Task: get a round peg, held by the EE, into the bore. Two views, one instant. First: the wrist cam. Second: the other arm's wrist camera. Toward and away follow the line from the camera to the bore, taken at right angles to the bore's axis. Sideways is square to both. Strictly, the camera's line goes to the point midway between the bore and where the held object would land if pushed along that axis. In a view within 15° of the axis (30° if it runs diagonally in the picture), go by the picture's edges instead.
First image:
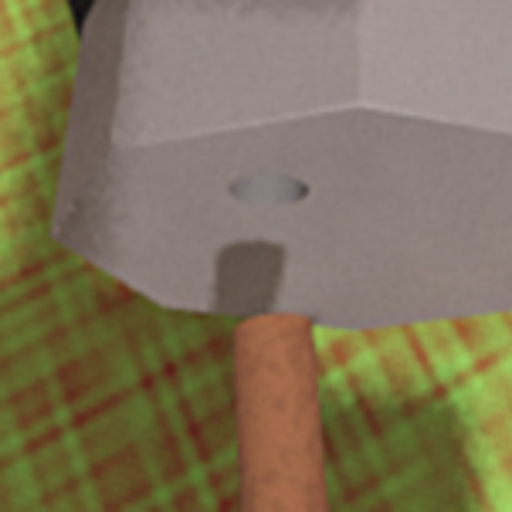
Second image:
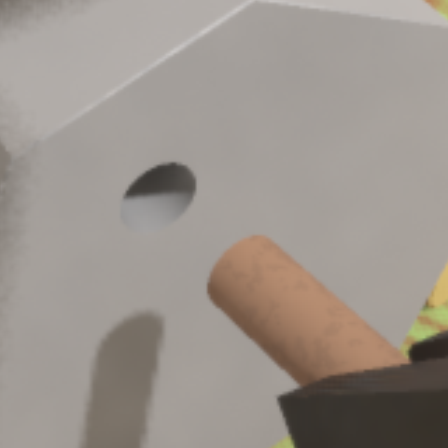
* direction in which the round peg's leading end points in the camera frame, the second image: [-0.55, -0.49, 0.68]
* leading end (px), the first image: (272, 328)
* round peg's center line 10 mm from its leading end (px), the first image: (278, 419)
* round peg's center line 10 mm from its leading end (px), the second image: (297, 321)
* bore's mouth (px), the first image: (268, 190)

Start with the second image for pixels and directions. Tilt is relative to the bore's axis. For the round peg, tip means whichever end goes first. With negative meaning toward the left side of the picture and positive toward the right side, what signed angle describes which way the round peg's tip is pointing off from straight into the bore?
-6°

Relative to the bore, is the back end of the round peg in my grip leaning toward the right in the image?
Yes
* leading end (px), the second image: (242, 271)
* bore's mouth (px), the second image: (158, 198)
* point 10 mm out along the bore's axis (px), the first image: (265, 269)
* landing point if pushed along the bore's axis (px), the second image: (168, 183)

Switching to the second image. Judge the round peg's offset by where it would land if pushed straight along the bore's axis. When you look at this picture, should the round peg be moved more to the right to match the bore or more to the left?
left

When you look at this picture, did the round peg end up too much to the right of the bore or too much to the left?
right
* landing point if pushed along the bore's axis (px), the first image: (277, 184)
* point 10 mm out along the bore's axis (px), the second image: (198, 247)

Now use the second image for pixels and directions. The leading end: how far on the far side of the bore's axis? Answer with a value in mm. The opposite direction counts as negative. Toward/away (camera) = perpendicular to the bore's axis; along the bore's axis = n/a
-0.9

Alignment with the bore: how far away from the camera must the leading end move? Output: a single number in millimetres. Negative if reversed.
0.9
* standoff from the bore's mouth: 17.5 mm

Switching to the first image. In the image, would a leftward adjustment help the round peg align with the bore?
Yes

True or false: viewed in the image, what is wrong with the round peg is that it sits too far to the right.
True

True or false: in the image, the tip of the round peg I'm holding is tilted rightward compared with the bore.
False

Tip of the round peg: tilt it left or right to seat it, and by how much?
Right by 6°
